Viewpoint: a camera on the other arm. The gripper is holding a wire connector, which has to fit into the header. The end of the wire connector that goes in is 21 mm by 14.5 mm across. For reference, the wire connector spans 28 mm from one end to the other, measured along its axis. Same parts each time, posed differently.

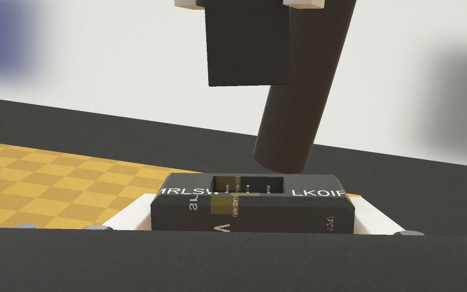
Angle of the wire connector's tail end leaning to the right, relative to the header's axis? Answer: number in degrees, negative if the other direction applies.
-2
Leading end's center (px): (248, 80)
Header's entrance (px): (247, 184)

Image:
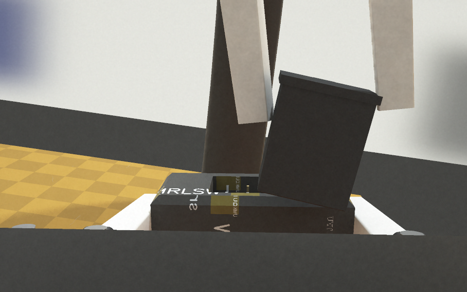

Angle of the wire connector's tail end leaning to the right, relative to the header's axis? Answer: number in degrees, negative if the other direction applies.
12

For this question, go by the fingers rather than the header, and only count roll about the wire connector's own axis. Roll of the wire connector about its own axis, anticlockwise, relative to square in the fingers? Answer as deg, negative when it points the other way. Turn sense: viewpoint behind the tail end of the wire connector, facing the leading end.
9
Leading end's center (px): (299, 192)
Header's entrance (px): (247, 184)

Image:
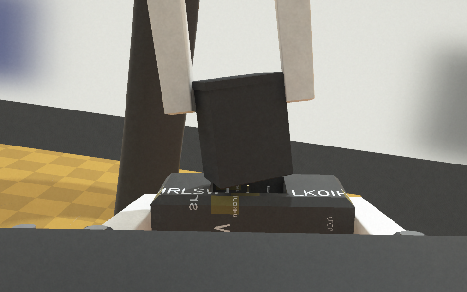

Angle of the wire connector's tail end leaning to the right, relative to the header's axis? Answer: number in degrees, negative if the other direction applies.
-6

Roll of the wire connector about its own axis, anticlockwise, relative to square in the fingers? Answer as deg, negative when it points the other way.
23
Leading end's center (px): (247, 176)
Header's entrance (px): (247, 184)

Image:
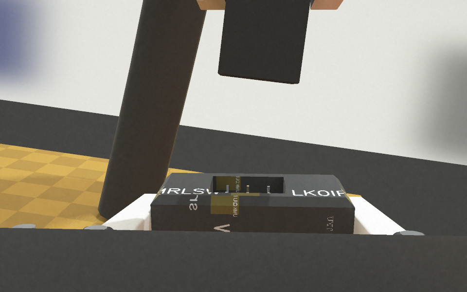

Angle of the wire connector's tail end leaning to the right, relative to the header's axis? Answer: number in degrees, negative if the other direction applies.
7
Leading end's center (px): (257, 79)
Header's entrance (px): (247, 184)

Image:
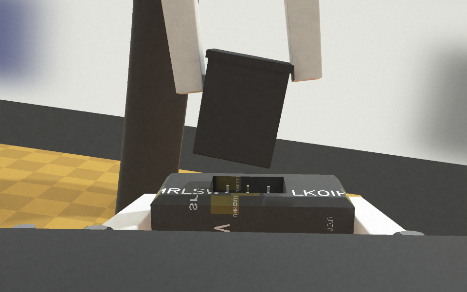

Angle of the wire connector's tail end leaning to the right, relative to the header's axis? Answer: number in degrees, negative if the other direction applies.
10

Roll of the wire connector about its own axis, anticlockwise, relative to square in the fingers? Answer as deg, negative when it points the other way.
-3
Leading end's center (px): (233, 154)
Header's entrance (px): (247, 184)

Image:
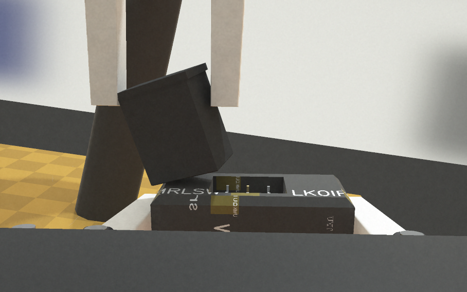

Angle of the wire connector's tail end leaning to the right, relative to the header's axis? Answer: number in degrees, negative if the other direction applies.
-18

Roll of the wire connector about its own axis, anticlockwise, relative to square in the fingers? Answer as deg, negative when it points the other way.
-15
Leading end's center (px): (193, 169)
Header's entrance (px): (247, 184)
